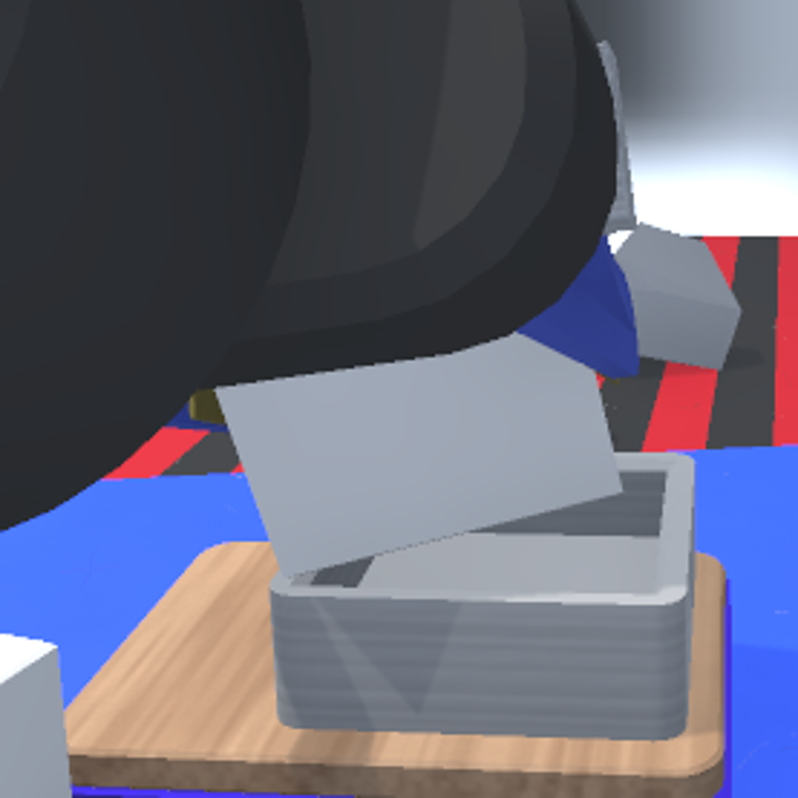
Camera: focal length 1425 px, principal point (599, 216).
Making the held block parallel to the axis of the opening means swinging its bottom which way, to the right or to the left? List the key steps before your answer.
Bottom at (447, 446)
10 mm back along its center line: (434, 401)
If it were straight, that would be at (445, 395)
The difference has a component of 11.0 px to the left
At about 5.39 px/mm, that's 11.0 / 5.39 = 2.0 mm
Its back end leans asin(2.0 / 10) = 12° that way, so its bottom points to the right
So: Left
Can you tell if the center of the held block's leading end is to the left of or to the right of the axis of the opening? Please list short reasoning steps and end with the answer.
Bottom at (447, 446), opening at (503, 515)
Gap along the axis ≈ 14.1 mm
Pushed straight in, it lands at (450, 516)
Its miss has a component of 52.9 px to the left
Scale that way ≈ 5.27 px/mm
Offset = 52.9 / 5.27 = 10.0 mm
So: Left
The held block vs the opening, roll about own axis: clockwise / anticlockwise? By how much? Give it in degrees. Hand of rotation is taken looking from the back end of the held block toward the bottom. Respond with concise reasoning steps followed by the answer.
Across its bottom, its midline runs from (298, 483) to (596, 408)
Matched to the opening, that would run from (302, 465) to (597, 425)
So it's rolled about 12° anticlockwise
So: Anticlockwise, 12°
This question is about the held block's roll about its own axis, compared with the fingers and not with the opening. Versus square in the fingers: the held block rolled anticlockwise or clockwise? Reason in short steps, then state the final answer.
Across its bottom, its midline runs from (298, 483) to (596, 408)
Square in the fingers, that would run from (302, 465) to (597, 425)
So it's rolled about 12° anticlockwise
So: Anticlockwise
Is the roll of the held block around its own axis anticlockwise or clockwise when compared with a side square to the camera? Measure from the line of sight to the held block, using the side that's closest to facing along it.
Clockwise
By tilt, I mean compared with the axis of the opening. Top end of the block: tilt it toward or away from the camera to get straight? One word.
away
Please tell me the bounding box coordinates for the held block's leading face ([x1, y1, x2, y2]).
[289, 338, 619, 577]
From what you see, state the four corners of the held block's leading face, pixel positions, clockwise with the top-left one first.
(305, 406), (577, 338), (619, 494), (289, 577)
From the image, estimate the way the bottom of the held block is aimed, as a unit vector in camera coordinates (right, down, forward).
[0.20, 0.89, 0.40]
